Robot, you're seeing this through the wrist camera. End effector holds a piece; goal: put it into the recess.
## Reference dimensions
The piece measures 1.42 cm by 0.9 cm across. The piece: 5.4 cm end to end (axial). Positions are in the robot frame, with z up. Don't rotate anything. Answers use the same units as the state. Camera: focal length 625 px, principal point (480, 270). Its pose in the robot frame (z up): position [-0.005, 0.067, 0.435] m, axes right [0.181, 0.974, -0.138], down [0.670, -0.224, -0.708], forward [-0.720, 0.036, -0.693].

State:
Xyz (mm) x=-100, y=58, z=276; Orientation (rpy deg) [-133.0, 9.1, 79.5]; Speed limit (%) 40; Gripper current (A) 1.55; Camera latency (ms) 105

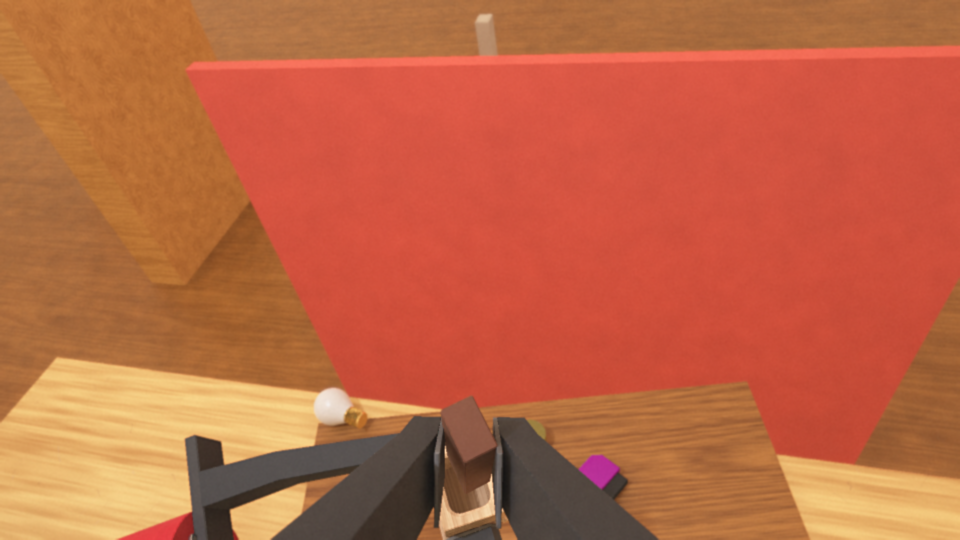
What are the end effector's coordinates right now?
x=-100, y=58, z=276
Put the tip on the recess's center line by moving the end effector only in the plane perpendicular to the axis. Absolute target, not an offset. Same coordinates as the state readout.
x=-103, y=57, z=277
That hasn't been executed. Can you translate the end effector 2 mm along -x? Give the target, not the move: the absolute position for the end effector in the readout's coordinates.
x=-102, y=58, z=276
